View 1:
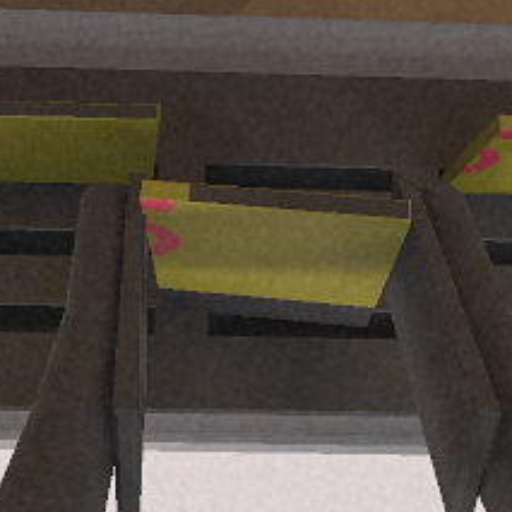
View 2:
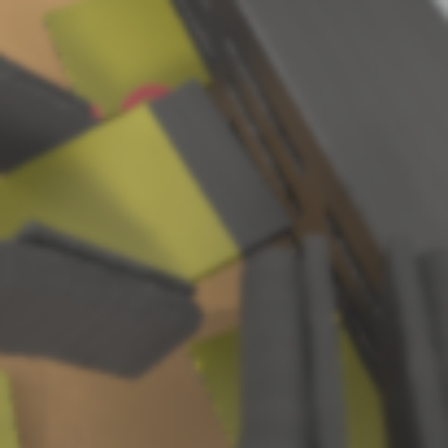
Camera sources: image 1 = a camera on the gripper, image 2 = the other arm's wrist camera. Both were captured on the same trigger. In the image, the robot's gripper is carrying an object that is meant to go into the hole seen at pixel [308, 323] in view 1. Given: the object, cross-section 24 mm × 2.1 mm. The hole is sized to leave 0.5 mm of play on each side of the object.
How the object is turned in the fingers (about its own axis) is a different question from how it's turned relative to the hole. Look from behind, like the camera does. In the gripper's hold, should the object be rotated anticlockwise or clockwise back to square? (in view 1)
It should be rotated anticlockwise by 6.2 degrees.
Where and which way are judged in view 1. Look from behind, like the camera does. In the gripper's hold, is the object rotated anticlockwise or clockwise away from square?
It's rotated clockwise by 6.2 degrees.
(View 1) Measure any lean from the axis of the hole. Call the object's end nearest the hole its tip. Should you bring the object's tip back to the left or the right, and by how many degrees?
The left, 6.6°
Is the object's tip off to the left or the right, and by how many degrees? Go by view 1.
The right, 6.6°
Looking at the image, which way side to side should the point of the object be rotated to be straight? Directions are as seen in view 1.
Left
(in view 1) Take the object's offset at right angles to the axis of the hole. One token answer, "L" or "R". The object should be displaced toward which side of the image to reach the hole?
R
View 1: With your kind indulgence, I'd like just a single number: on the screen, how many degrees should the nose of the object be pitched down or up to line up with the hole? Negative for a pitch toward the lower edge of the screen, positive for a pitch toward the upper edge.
+4.8°
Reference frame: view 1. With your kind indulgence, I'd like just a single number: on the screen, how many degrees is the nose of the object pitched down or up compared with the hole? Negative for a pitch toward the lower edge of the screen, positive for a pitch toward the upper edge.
-4.8°
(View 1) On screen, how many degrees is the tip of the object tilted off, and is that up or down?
4.8°, down
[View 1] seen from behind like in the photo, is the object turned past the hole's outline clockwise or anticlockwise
clockwise
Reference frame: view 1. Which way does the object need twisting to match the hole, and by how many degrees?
Counterclockwise, 6.2°
